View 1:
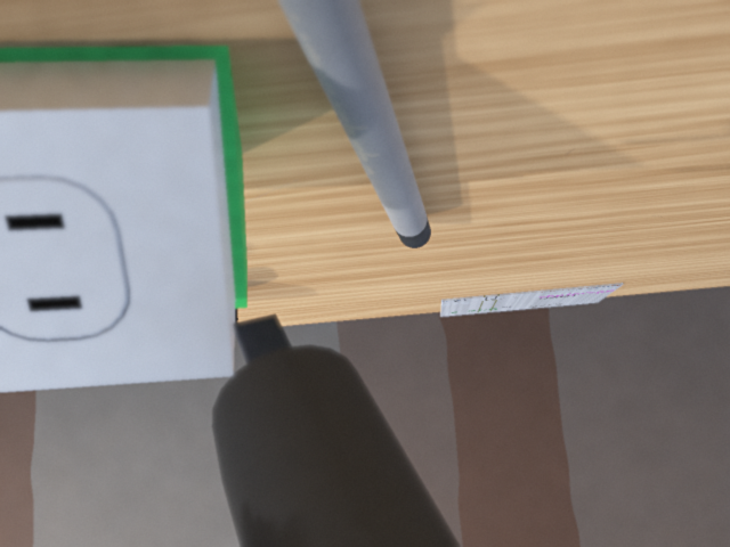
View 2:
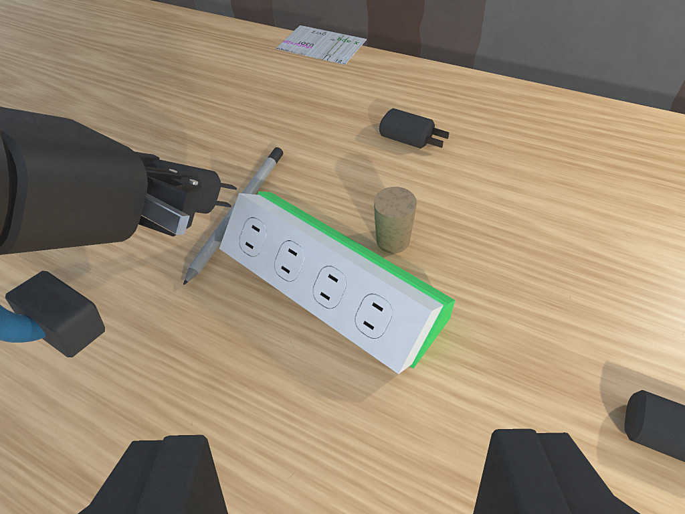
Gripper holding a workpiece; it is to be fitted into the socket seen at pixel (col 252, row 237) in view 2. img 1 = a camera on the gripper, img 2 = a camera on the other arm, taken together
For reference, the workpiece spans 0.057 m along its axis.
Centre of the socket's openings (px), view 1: (45, 264)
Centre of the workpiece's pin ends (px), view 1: (258, 355)
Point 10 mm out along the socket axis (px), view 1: (26, 305)
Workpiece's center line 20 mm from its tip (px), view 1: (296, 445)
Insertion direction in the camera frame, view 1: [-0.14, -0.52, 0.84]
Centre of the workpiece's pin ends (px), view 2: (232, 196)
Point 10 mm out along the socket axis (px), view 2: (242, 237)
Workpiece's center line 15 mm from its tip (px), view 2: (212, 192)
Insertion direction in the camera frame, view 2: [0.49, -0.06, 0.87]
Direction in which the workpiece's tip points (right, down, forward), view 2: [0.65, 0.04, 0.75]
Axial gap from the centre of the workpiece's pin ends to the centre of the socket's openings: 1 mm
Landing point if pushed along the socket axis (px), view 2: (232, 196)
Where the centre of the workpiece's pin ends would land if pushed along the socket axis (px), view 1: (258, 352)

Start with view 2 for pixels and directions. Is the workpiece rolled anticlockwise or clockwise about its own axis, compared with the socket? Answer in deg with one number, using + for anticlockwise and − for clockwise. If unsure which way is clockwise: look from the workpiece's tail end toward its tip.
+3

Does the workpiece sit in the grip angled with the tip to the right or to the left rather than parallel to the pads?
Right

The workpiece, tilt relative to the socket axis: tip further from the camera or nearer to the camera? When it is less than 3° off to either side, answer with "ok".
Nearer

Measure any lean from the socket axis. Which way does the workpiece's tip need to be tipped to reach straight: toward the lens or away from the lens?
Away from the lens, by 12°.

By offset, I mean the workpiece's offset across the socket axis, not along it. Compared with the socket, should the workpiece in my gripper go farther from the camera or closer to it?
It should go closer to the camera.

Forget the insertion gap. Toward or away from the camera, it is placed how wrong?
Too far away from the camera

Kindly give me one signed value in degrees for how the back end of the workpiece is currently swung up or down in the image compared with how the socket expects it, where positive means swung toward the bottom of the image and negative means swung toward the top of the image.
-5°

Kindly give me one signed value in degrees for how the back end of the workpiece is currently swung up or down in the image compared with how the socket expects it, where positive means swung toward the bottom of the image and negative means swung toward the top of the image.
-5°

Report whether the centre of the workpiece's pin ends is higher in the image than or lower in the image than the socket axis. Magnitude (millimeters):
27 mm higher

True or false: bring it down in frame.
True
